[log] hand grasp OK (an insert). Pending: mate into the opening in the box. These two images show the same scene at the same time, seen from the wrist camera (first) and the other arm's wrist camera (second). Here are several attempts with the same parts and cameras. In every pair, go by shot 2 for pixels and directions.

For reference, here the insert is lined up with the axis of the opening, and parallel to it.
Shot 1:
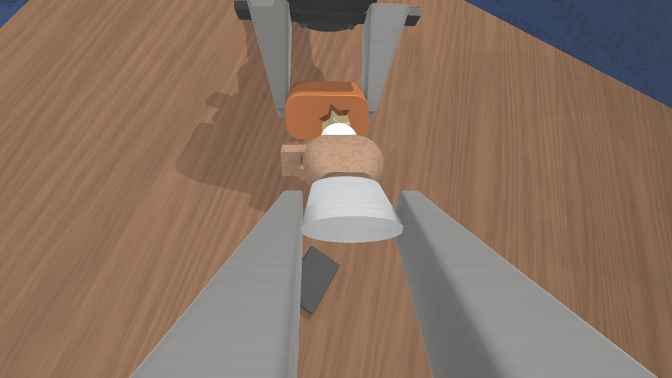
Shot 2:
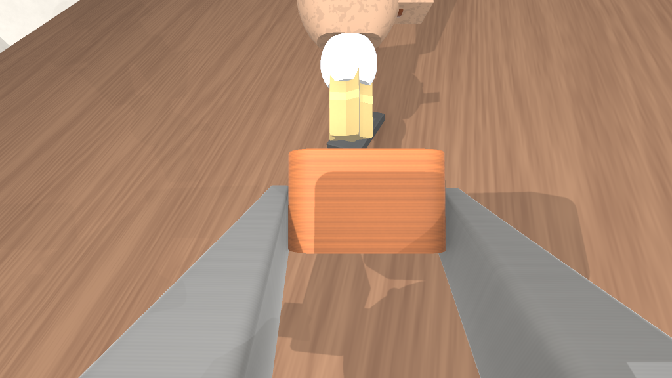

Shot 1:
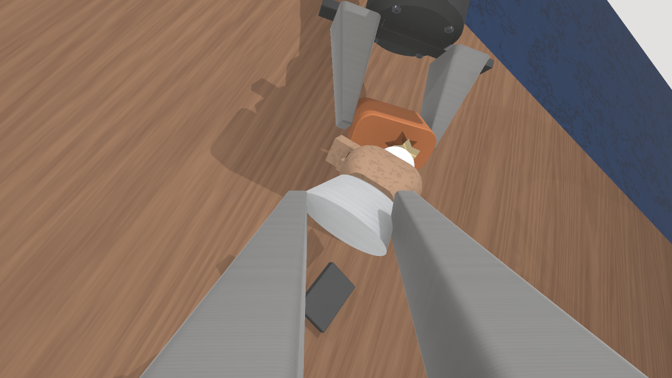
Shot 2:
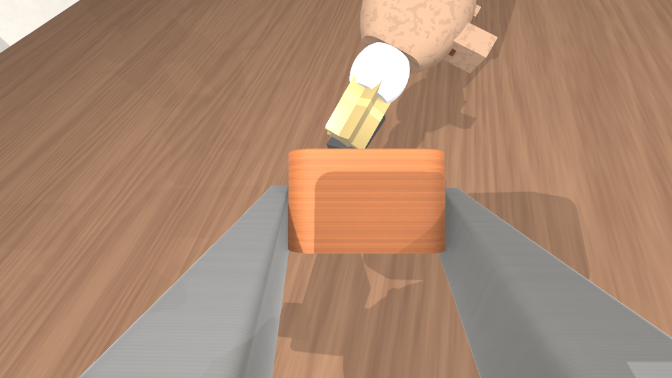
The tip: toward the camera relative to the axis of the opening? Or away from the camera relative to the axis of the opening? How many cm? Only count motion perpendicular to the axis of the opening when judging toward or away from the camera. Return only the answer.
Toward, 0.02 cm
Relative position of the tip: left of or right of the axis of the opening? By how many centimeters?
Left, 0.22 cm
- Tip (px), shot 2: (342, 140)
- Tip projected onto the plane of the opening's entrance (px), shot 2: (342, 155)

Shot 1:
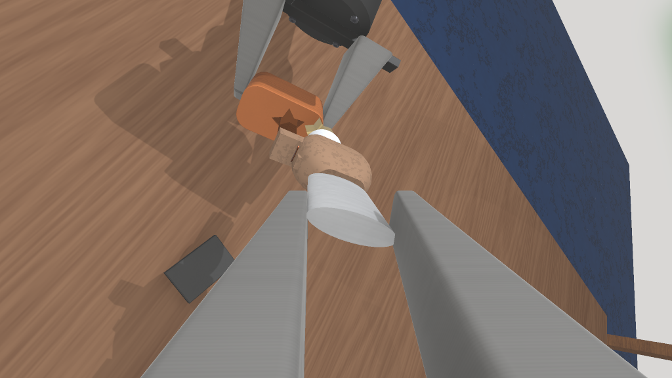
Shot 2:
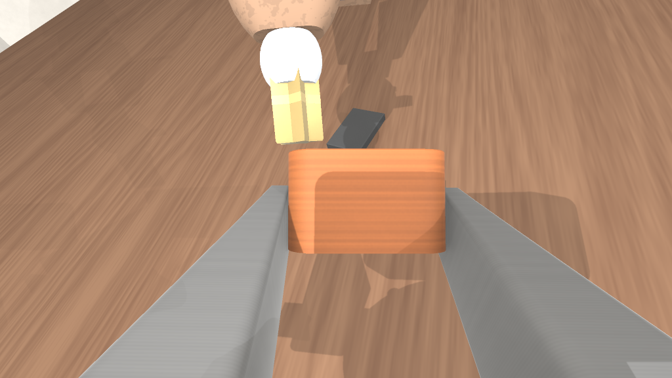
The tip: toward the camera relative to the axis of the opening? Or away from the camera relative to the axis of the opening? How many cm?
Toward, 0.55 cm
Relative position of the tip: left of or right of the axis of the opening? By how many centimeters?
Left, 1.61 cm
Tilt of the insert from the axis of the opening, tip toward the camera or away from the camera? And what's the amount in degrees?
Away, 7 degrees
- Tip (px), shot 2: (298, 142)
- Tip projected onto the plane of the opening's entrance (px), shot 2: (298, 152)

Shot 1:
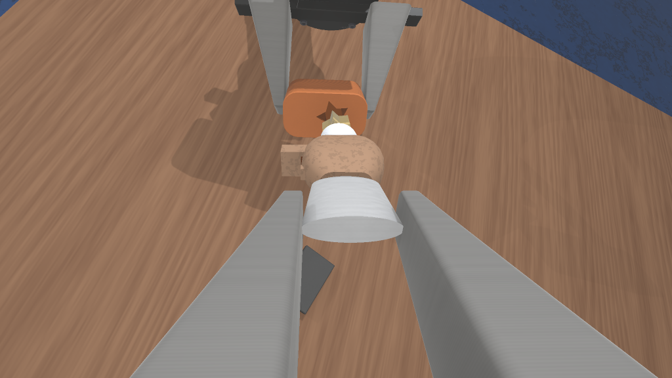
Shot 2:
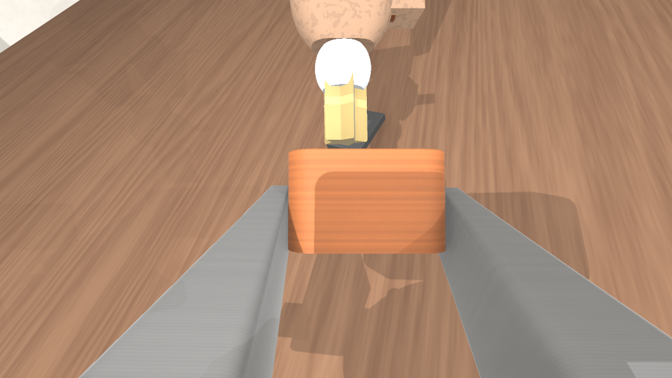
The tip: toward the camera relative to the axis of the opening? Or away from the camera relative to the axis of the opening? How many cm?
Away, 0.13 cm
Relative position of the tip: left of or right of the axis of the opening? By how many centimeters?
Left, 0.16 cm
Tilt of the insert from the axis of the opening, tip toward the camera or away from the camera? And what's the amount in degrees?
0 degrees
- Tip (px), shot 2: (344, 142)
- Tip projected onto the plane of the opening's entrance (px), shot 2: (344, 155)
